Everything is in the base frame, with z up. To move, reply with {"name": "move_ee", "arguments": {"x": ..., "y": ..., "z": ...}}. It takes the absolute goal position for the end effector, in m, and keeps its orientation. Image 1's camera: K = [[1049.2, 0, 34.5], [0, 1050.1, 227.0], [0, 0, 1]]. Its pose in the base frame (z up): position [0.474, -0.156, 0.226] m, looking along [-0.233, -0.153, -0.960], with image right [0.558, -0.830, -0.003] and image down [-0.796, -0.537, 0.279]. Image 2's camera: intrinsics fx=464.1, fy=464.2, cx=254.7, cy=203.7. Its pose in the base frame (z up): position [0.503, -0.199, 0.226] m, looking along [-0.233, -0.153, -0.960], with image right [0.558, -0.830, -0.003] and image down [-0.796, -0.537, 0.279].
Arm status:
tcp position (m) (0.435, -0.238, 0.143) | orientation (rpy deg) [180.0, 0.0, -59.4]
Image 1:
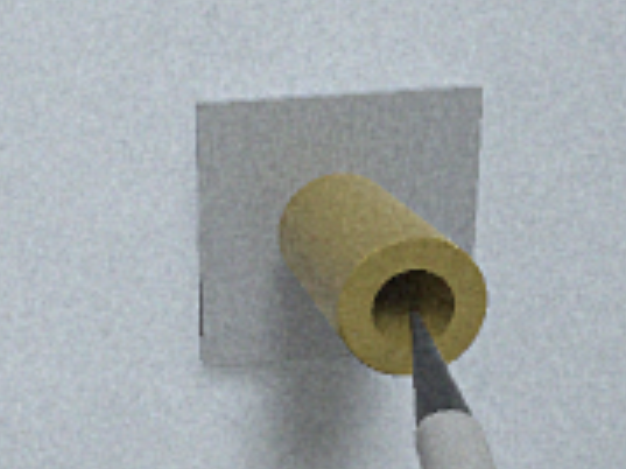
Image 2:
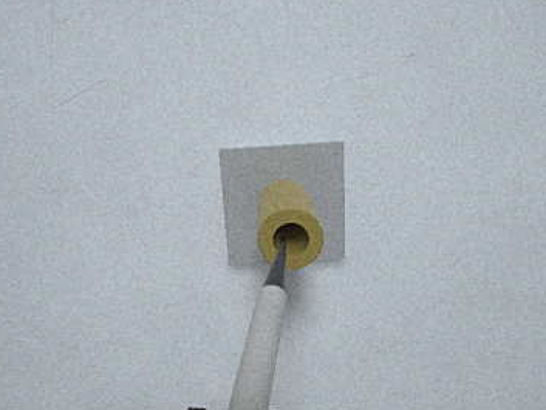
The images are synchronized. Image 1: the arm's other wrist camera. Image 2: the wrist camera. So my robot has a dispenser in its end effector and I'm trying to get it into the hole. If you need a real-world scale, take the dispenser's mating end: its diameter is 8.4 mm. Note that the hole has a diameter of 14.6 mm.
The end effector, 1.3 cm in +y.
{"name": "move_ee", "arguments": {"x": 0.435, "y": -0.225, "z": 0.143}}
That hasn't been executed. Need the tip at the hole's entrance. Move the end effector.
{"name": "move_ee", "arguments": {"x": 0.435, "y": -0.242, "z": 0.133}}
